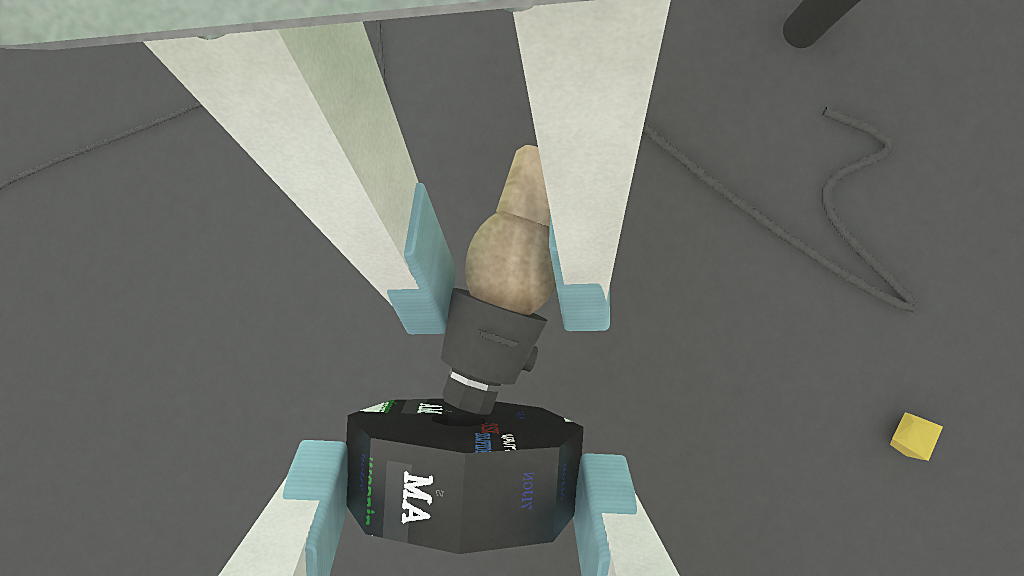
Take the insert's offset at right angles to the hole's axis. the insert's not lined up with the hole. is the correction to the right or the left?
to the left
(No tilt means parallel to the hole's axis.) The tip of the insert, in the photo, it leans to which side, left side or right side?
left
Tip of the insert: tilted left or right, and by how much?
Left by 15°
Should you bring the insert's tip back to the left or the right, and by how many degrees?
The right, 15°
